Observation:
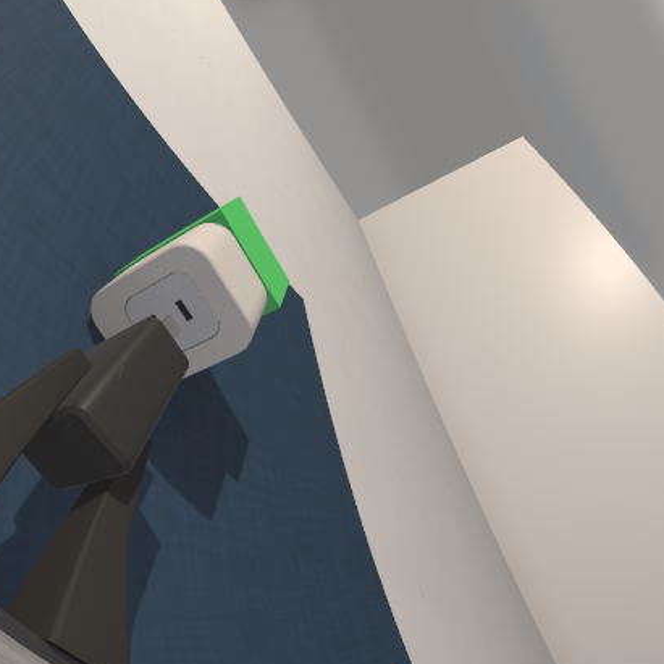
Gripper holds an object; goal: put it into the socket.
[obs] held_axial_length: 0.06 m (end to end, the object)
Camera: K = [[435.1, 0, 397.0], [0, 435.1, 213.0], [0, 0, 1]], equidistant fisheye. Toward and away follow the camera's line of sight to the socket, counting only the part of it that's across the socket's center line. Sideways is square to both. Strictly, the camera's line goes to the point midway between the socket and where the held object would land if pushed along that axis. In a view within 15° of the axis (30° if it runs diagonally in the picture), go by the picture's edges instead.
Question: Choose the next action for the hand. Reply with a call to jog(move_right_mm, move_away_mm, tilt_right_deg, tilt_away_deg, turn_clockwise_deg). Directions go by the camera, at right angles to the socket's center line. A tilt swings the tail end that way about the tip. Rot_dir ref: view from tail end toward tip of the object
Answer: jog(-0.1, 0.2, 0, 0, 0)
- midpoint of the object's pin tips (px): [160, 330]
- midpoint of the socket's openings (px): [170, 317]
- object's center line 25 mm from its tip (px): [126, 372]
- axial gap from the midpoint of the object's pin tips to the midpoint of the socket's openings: 9 mm
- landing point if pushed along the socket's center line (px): [170, 317]
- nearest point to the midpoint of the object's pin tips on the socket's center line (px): [159, 330]
